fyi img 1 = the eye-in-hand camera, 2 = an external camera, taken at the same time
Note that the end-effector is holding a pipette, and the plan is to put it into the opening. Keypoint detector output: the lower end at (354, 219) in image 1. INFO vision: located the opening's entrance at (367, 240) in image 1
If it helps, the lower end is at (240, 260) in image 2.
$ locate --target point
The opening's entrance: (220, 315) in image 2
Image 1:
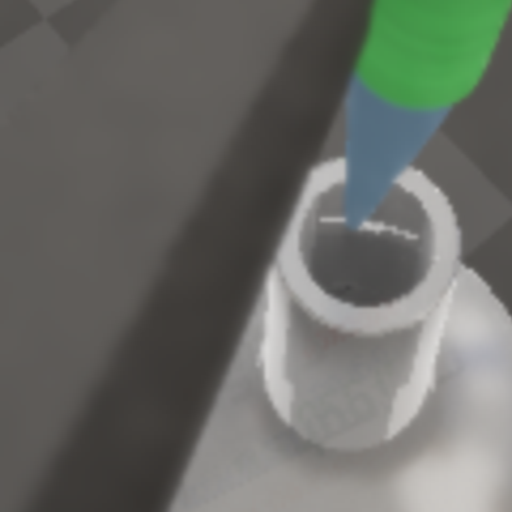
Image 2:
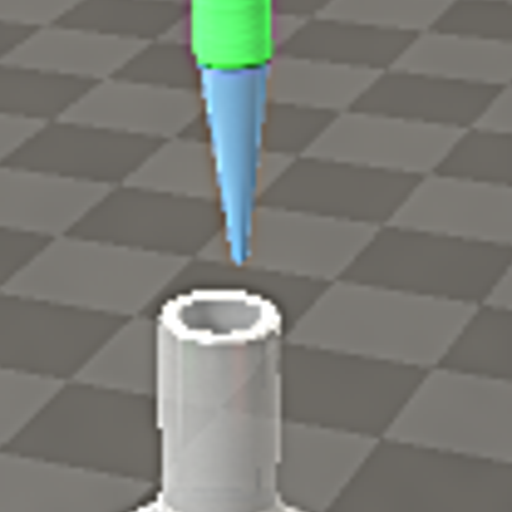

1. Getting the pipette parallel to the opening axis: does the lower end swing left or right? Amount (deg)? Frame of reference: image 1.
right, 5 deg
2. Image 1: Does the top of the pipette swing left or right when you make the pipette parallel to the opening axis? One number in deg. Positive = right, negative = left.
-5
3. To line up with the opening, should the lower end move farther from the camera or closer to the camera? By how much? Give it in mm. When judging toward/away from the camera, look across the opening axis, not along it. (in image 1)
farther, 2.9 mm
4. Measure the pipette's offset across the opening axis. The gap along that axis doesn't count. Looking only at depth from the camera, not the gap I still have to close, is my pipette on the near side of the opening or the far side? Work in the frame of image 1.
It's on the near side.
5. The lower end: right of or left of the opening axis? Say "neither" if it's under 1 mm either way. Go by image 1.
left
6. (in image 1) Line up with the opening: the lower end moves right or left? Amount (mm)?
right, 1.7 mm
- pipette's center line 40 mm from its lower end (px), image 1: (426, 16)
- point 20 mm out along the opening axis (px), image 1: (381, 152)
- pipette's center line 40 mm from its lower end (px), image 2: (233, 26)
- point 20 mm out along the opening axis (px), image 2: (220, 207)
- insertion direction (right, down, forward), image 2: [0.02, 0.87, 0.50]
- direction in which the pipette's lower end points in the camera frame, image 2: [0.06, 0.90, 0.42]
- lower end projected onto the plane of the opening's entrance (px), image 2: (239, 317)
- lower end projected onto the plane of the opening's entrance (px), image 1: (347, 263)
